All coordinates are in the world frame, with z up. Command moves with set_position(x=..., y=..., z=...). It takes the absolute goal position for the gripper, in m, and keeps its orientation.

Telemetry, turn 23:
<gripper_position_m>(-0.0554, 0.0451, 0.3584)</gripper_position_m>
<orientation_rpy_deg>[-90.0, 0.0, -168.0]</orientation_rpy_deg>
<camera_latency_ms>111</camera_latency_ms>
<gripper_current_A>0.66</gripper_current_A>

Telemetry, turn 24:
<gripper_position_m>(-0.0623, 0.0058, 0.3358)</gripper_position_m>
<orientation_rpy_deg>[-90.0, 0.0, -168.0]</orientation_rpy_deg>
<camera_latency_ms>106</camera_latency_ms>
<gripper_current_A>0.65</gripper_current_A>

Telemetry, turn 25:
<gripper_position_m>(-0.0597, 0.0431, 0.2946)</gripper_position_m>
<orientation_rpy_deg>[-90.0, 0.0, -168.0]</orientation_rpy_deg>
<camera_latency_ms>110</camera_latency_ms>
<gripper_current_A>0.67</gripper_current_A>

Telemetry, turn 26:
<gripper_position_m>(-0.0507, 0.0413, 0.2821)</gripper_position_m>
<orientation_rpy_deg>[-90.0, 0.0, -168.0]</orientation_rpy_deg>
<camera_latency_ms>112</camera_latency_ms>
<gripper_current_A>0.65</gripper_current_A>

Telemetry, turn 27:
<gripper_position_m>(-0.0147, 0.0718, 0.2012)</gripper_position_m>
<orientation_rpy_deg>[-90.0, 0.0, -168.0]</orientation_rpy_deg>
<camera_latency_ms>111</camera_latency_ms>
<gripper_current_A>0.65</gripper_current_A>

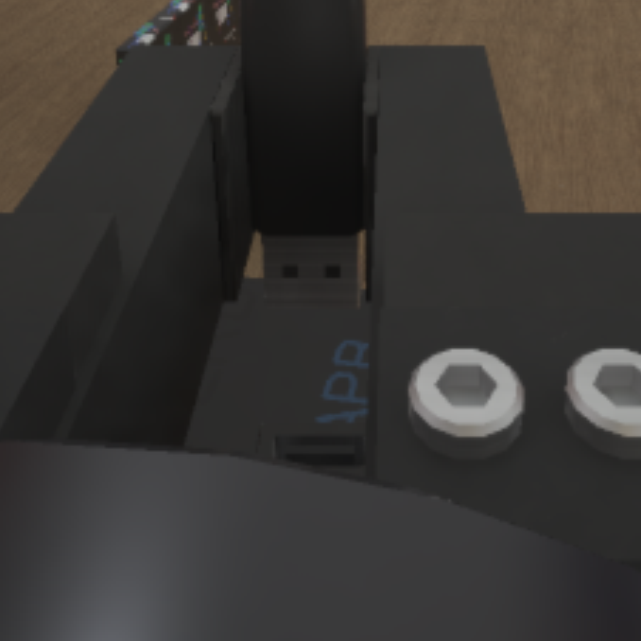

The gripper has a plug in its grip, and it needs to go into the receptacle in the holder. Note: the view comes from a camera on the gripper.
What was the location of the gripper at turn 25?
(-0.0597, 0.0431, 0.2946)
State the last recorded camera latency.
111 ms
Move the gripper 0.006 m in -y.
set_position(x=-0.0147, y=0.0658, z=0.2012)
